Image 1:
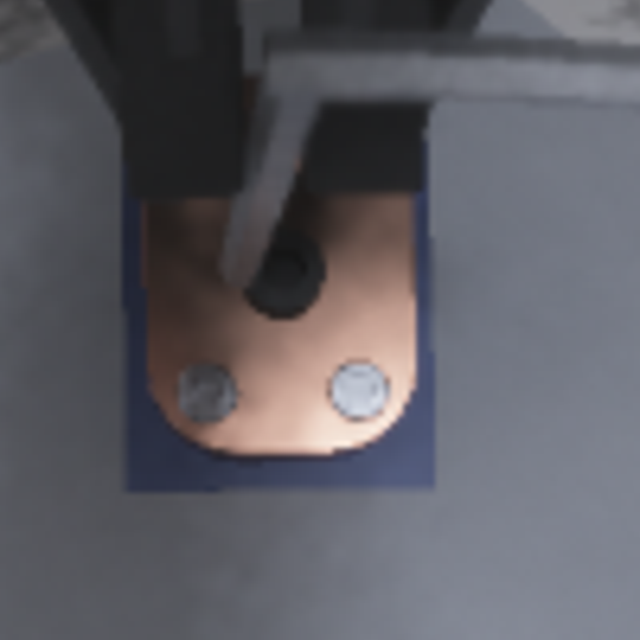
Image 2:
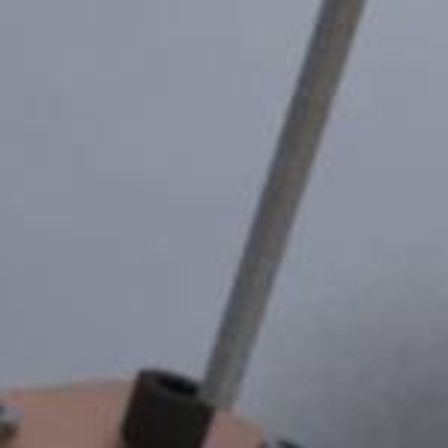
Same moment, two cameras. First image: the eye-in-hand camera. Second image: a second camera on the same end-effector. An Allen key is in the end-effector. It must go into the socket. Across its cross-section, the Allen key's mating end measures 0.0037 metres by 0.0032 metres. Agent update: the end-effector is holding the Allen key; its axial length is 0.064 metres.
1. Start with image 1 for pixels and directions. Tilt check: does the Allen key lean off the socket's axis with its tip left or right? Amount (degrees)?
left, 3°
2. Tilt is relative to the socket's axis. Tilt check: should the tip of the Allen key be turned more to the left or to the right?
right
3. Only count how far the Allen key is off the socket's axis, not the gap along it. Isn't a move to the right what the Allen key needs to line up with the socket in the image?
Yes
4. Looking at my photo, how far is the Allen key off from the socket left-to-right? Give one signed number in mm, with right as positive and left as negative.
-3.9 mm
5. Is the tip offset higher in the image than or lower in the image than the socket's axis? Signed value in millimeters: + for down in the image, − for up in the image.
0.1
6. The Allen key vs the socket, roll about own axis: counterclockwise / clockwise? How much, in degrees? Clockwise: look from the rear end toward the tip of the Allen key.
Can't tell exactly from this view: probably between 9° clockwise and 19° counterclockwise. A closer look or another angle would help.
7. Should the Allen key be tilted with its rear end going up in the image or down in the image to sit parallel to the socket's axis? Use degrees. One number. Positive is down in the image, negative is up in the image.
-2
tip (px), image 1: [239, 269]
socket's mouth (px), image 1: [284, 269]
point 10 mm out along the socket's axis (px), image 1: [287, 244]
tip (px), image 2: [214, 404]
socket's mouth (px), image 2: [178, 386]
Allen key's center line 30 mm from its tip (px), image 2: [327, 52]
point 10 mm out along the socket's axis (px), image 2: [214, 279]
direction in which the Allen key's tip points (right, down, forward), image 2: [-0.33, 0.90, 0.28]
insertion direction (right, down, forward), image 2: [-0.35, 0.88, 0.33]
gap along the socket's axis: 0.2 mm
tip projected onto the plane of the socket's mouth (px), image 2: [214, 406]
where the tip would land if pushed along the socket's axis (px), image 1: [239, 269]
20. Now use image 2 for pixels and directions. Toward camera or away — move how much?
2.0 mm away from the camera.
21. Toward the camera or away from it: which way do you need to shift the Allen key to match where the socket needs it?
Away
